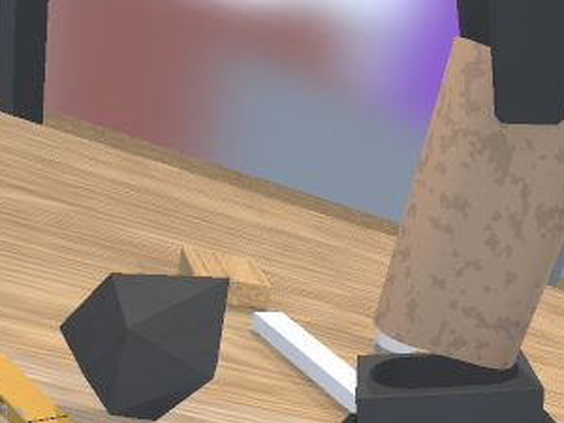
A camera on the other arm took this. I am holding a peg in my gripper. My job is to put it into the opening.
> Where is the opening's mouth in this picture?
(445, 370)
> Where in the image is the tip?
(445, 341)
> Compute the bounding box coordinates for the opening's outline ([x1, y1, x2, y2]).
[369, 353, 520, 388]
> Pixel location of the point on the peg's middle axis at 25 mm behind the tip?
(475, 253)
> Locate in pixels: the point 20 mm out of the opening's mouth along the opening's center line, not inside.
(444, 297)
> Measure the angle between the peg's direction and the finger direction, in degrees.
17°
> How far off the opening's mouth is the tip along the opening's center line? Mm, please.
7 mm
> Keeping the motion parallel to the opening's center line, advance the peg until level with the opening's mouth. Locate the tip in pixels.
(445, 363)
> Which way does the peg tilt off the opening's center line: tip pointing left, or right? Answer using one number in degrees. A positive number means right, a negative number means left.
-19
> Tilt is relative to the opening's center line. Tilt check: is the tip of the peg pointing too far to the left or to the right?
left
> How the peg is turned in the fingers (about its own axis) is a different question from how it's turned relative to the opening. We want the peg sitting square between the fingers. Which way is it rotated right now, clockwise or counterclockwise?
Right now it's rotated clockwise, by 5°.
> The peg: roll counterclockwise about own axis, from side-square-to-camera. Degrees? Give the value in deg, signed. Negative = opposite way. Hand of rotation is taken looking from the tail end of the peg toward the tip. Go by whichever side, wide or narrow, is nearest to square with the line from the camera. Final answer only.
12
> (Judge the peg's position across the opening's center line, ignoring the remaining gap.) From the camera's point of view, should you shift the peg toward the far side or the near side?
The near side
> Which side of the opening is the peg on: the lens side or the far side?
the far side
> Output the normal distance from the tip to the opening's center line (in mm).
5 mm
